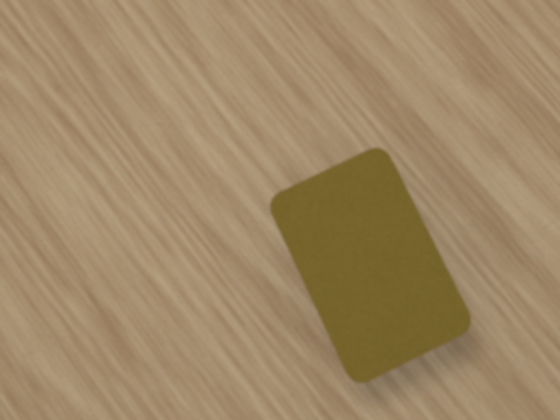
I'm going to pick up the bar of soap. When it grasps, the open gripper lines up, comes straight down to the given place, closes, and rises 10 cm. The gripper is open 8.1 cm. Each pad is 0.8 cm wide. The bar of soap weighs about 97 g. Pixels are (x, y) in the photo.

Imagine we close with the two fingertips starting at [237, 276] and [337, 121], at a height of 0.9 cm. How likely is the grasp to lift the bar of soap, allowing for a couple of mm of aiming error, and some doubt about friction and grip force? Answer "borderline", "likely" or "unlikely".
unlikely
